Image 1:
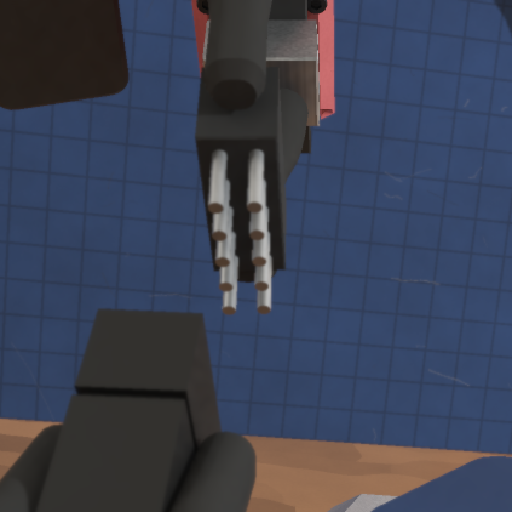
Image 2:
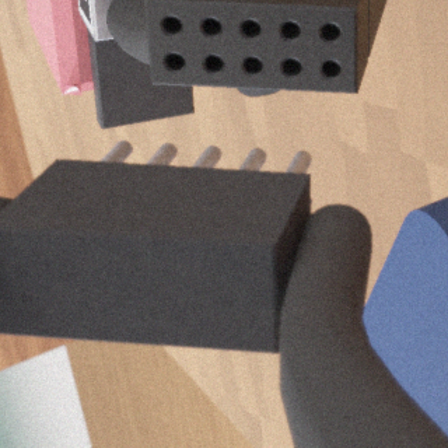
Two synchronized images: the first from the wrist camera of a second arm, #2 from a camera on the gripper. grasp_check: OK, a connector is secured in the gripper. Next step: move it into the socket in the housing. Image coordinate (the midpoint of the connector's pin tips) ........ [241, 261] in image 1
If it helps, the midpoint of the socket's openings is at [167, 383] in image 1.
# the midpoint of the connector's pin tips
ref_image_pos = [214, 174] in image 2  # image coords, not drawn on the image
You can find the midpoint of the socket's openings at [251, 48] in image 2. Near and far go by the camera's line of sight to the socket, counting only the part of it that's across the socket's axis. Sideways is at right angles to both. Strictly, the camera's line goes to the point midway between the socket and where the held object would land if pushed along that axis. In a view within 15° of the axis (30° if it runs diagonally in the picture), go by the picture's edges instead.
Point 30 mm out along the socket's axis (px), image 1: [204, 220]
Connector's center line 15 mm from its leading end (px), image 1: [244, 189]
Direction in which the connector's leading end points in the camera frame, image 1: [0.06, 0.77, -0.64]
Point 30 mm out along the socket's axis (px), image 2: [189, 157]
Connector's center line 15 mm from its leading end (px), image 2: [172, 233]
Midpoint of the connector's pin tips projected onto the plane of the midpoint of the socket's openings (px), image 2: [255, 93]
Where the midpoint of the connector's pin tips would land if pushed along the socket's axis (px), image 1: [218, 386]
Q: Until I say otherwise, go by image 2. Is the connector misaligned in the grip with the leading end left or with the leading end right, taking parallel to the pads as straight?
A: Right
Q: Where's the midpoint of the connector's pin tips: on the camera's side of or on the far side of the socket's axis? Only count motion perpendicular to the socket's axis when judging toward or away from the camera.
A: Far side
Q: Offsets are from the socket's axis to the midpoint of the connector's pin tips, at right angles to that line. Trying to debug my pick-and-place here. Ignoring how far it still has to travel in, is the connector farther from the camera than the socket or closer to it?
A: Farther
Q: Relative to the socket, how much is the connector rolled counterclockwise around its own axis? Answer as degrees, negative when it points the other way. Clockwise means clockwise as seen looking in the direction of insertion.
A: 0
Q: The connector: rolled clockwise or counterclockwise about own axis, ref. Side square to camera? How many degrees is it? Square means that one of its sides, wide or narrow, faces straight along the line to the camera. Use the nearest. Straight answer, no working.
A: 34° counterclockwise
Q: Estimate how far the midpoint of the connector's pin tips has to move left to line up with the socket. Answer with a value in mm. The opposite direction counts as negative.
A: 3.2
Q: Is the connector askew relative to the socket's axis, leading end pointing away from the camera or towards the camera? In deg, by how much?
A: 4° away
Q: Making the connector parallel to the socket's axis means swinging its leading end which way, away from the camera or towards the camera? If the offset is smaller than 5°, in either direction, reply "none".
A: none
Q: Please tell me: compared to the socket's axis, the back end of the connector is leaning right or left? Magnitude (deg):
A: 4° left
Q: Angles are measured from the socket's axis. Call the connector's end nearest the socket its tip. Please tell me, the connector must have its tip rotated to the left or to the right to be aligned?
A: To the left.
